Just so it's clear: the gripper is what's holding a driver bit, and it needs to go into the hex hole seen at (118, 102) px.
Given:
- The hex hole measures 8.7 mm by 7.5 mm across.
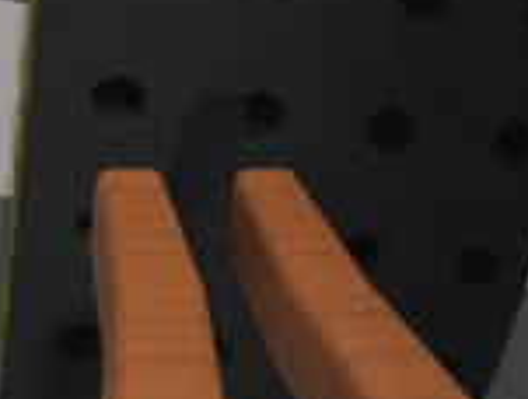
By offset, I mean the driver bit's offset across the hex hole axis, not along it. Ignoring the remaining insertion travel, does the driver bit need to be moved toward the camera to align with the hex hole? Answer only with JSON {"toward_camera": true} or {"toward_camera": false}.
{"toward_camera": true}

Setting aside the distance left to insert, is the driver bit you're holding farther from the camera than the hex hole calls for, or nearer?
Farther

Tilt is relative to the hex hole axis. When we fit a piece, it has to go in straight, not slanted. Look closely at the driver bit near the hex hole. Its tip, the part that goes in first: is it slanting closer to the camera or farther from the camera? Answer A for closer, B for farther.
B

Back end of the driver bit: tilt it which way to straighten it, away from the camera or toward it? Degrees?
Away from the camera, 3°

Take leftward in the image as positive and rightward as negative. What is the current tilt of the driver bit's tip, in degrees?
-9°

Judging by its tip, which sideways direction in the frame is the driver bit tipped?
Right
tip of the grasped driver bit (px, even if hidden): (218, 114)
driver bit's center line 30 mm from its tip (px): (201, 217)
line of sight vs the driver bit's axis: 25 degrees
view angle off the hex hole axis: 26 degrees
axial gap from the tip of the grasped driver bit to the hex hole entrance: 0.7 mm
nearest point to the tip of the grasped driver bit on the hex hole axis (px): (118, 104)
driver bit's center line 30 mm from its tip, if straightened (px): (241, 224)
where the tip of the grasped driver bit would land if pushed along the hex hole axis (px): (218, 112)
